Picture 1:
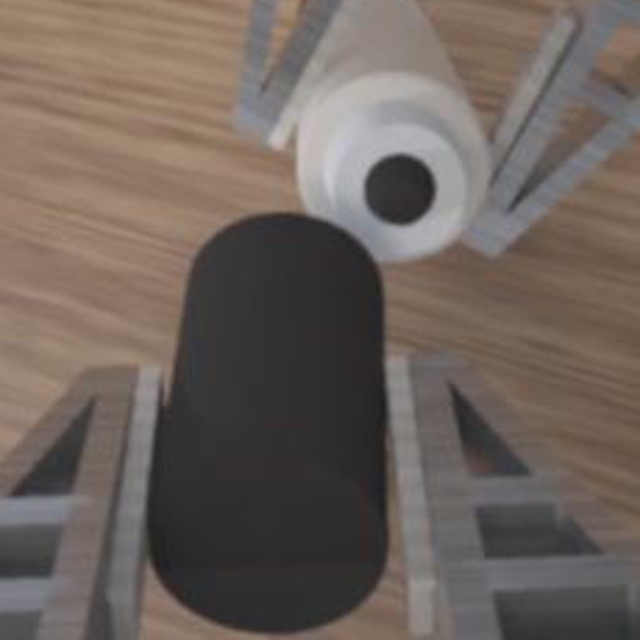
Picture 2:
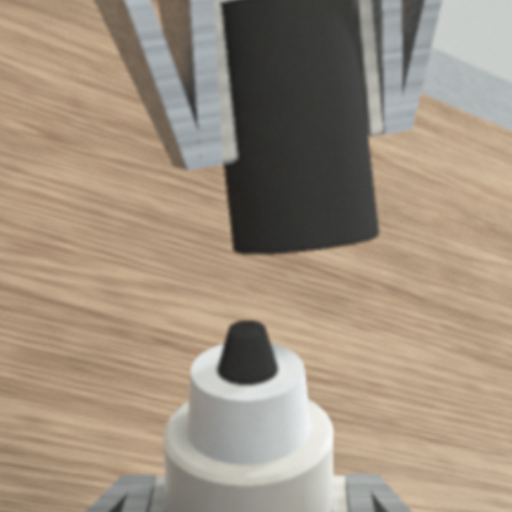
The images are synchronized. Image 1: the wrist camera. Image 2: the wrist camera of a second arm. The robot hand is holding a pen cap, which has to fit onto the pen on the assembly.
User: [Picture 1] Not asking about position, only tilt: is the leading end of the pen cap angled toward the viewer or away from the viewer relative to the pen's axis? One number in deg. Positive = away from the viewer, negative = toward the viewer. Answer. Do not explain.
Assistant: -19
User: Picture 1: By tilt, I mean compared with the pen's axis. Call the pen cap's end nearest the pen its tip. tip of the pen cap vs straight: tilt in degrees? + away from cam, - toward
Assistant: -19°
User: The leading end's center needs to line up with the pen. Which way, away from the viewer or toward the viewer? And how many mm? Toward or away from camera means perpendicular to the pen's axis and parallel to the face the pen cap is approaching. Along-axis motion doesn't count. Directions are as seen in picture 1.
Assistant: Toward, 5 mm
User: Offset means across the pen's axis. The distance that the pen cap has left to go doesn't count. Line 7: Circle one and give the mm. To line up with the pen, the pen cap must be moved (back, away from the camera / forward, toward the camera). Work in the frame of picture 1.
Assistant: Forward, toward the camera, 5 mm
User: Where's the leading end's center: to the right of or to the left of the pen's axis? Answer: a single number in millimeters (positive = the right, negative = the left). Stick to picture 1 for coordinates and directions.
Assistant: -12
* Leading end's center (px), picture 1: (285, 292)
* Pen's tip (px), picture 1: (403, 204)
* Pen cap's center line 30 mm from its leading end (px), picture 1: (267, 543)
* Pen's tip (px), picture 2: (247, 328)
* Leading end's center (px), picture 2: (306, 243)
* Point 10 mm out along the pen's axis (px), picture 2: (246, 249)
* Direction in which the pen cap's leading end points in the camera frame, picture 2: [0.11, 0.99, -0.01]
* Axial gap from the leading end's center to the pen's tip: 6 mm
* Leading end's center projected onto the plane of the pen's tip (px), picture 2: (306, 286)
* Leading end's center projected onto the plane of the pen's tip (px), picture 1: (285, 271)
